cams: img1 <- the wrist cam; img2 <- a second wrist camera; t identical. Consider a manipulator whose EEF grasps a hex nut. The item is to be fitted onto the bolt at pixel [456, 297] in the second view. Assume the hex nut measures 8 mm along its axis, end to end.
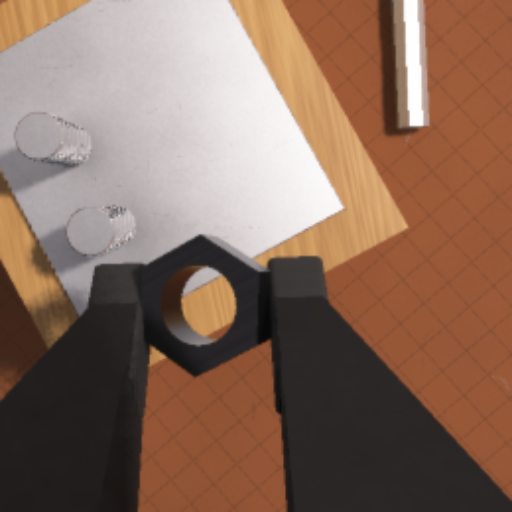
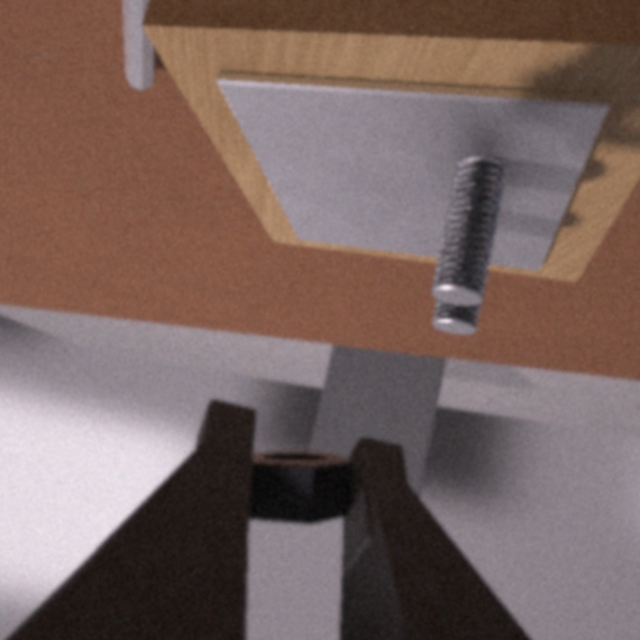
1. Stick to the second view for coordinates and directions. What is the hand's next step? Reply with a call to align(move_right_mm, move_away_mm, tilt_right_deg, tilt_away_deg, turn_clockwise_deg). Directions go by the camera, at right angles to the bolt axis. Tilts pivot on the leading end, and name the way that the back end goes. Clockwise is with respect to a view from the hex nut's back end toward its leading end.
align(21.4, 17.4, -11, -10, 0)

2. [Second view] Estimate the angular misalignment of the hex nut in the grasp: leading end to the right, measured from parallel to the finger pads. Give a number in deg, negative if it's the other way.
-13
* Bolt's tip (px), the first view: (89, 231)
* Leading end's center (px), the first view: (215, 302)
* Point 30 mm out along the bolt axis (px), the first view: (45, 240)
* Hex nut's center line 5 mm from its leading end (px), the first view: (205, 303)
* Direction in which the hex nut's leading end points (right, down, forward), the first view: [0.30, 0.10, 0.95]
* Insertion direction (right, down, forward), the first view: [0.07, 0.00, 1.00]
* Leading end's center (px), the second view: (294, 456)
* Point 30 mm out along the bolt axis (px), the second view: (426, 453)
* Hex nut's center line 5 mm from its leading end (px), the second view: (293, 488)
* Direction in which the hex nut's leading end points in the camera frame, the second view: [0.02, -1.00, 0.02]
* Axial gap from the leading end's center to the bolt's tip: 36.3 mm
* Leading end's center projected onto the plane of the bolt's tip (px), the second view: (343, 242)
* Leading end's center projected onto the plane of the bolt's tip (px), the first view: (224, 274)
